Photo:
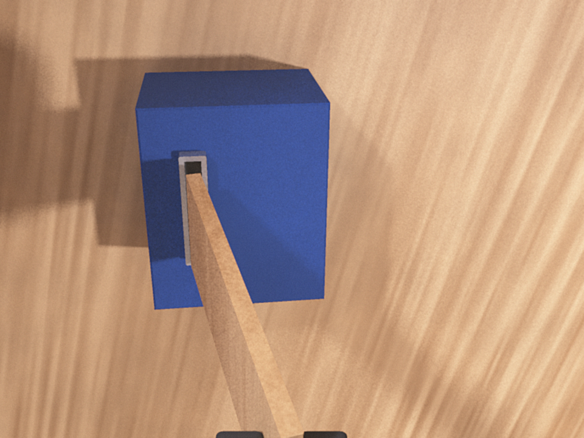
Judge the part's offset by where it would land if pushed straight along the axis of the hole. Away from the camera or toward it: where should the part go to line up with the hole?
Toward it
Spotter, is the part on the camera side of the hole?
No
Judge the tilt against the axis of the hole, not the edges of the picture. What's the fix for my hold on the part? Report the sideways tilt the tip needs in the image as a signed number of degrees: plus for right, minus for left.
10.2°
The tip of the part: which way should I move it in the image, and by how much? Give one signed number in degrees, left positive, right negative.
-10.2°
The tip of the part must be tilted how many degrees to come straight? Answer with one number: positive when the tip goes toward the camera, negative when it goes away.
-6.7°
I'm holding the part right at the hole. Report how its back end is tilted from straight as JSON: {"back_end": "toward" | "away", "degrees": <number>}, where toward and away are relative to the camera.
{"back_end": "away", "degrees": 6.7}
